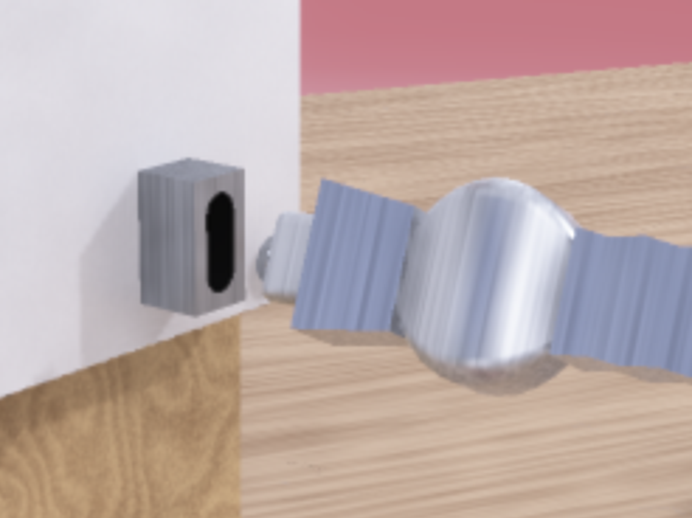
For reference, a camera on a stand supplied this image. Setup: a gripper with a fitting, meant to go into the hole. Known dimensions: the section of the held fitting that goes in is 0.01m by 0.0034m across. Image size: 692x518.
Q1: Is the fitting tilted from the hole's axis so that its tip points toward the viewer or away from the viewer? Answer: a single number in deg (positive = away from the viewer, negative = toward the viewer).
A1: -10
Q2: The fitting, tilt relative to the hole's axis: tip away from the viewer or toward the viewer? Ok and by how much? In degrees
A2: Toward, 10°
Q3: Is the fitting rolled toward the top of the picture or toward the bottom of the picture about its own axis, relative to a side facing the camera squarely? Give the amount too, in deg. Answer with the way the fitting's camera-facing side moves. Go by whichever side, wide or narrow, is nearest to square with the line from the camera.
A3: Up, 8°
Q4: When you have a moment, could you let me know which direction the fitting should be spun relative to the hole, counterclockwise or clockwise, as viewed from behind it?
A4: Counterclockwise
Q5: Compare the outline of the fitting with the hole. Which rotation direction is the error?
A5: Clockwise
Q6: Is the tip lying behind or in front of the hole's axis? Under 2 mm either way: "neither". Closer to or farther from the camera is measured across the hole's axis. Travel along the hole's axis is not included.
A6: neither
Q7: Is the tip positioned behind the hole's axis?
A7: No
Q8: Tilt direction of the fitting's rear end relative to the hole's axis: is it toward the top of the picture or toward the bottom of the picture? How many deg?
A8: Up, 3°
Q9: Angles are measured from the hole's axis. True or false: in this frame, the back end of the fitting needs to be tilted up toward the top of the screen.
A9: False
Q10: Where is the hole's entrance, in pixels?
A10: [220, 242]
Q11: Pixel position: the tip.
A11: [276, 256]
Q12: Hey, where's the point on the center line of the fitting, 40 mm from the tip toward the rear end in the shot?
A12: [629, 308]
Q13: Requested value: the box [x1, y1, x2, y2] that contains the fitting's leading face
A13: [263, 212, 289, 299]
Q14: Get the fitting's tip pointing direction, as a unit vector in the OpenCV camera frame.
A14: [-0.90, -0.16, 0.41]
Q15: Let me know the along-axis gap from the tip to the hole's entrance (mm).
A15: 8.9 mm
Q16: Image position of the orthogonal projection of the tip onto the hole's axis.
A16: [283, 256]
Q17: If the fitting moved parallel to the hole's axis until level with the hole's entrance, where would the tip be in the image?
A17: [213, 242]
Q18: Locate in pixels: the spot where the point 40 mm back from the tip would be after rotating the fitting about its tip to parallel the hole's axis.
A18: [598, 326]
